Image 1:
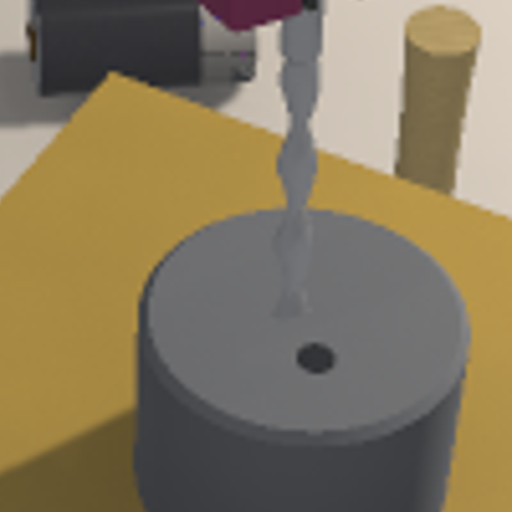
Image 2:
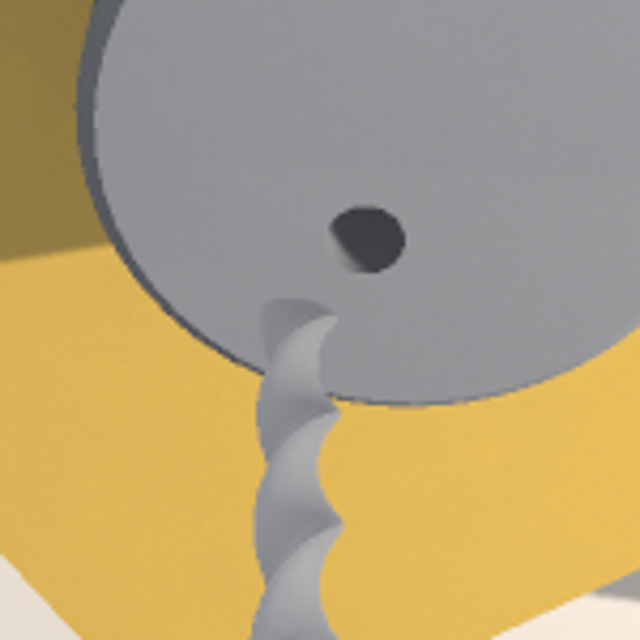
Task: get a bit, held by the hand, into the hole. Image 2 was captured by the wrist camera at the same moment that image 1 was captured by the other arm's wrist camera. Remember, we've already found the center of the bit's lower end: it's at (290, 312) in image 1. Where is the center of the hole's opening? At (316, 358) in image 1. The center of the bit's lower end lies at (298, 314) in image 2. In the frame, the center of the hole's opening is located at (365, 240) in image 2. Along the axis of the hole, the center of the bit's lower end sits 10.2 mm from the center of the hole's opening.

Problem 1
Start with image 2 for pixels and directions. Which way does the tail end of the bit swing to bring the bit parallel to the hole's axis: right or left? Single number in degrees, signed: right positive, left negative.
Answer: -2
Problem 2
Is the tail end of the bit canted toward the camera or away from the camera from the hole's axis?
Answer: Toward
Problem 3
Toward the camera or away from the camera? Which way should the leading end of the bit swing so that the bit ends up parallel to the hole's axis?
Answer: Toward
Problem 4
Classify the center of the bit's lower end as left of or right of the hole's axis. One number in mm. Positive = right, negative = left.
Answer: -4.2
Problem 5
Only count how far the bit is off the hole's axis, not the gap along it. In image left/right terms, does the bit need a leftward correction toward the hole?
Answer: No
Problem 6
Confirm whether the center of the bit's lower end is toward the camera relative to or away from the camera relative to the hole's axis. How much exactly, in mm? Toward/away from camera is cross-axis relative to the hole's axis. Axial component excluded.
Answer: Toward, 0.5 mm
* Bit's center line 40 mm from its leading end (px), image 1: (300, 53)
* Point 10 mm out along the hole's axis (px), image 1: (321, 306)
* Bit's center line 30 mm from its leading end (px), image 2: (298, 564)
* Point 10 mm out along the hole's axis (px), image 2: (363, 321)
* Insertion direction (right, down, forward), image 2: [0.03, -0.63, 0.78]
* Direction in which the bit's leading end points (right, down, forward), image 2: [0.00, -0.53, 0.85]
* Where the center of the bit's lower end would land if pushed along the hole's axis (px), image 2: (303, 231)
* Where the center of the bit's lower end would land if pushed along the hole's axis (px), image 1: (286, 366)
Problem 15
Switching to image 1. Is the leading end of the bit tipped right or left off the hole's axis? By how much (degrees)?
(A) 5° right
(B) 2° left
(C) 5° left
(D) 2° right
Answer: D
